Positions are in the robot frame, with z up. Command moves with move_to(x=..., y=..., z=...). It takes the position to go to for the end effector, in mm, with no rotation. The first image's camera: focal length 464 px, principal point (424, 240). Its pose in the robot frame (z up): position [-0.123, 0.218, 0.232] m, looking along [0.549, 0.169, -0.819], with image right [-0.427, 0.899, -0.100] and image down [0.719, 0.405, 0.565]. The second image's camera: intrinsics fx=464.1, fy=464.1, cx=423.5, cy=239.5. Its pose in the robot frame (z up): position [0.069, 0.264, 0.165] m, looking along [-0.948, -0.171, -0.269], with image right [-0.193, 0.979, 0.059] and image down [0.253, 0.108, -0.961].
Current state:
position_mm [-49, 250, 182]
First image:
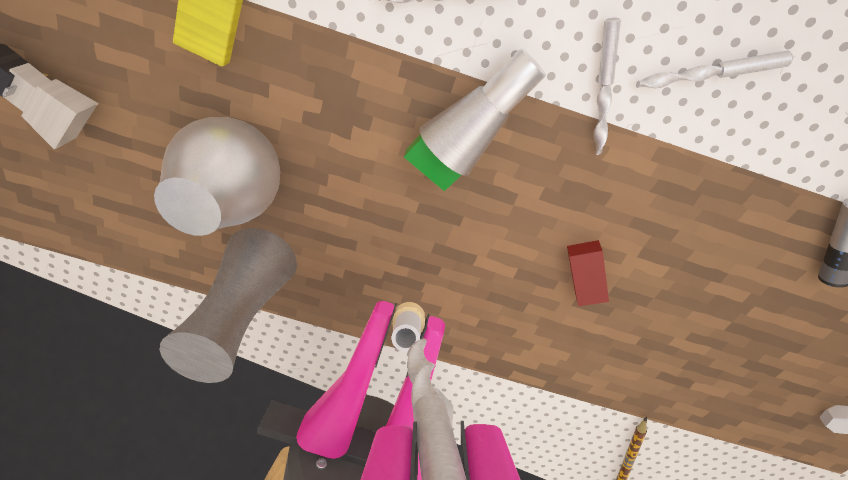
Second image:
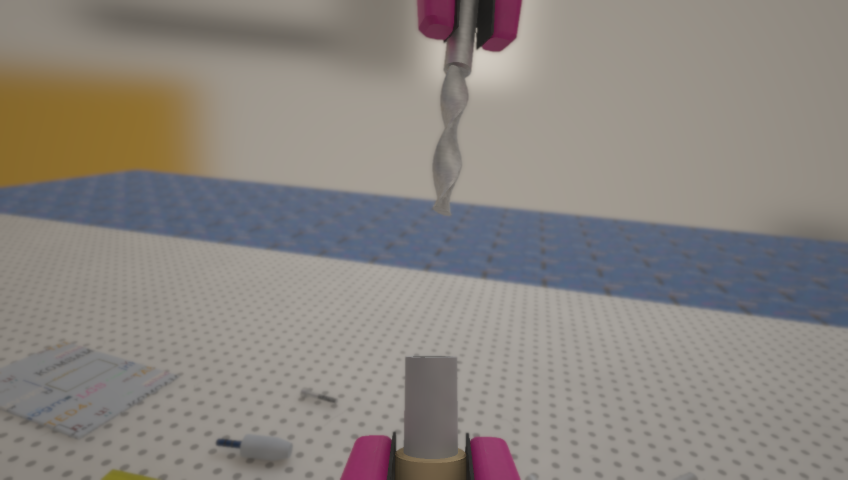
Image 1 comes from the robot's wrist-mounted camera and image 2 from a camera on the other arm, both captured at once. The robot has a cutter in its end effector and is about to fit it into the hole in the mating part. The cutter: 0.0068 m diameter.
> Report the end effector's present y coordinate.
250 mm
